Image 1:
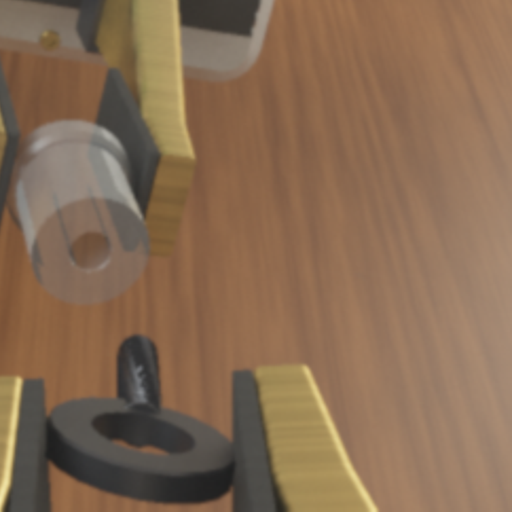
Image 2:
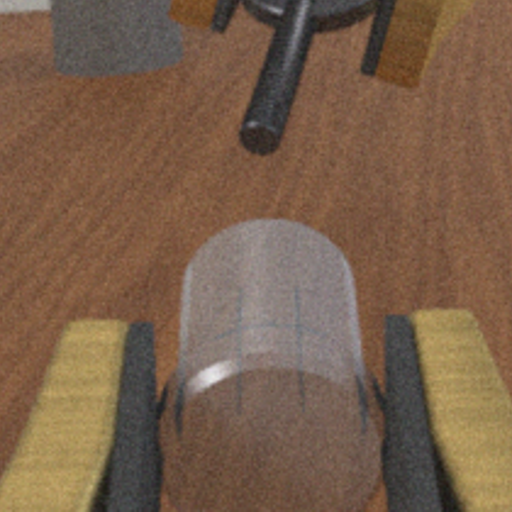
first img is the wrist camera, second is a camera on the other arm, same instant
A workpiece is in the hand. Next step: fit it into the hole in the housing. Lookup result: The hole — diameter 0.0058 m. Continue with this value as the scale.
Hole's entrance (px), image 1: [90, 251]
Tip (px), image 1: [137, 353]
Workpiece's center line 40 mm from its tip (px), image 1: [141, 480]
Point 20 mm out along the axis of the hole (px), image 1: [116, 327]
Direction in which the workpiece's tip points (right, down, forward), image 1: [-0.04, -0.04, 1.00]
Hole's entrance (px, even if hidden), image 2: [268, 294]
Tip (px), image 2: [258, 140]
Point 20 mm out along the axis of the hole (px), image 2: [265, 191]
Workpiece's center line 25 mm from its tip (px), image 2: [302, 9]
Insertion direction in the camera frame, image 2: [0.03, 0.34, -0.94]
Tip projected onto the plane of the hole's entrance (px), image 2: [260, 279]
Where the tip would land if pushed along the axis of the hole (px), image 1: [98, 241]
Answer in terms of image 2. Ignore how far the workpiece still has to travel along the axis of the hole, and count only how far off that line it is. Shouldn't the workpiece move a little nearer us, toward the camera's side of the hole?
No
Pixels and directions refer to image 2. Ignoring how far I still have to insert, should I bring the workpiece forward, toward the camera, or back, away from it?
I should bring it back.
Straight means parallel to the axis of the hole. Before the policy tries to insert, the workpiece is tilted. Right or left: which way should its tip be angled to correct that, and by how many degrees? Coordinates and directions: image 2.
Right, 13 degrees
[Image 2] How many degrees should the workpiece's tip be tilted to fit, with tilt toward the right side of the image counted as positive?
13°
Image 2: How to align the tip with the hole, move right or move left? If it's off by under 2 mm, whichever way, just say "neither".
neither
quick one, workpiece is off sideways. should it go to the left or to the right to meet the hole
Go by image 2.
to the right
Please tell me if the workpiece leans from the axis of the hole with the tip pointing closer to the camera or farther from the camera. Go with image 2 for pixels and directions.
Farther
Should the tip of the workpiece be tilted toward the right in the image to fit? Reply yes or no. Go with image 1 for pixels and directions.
no
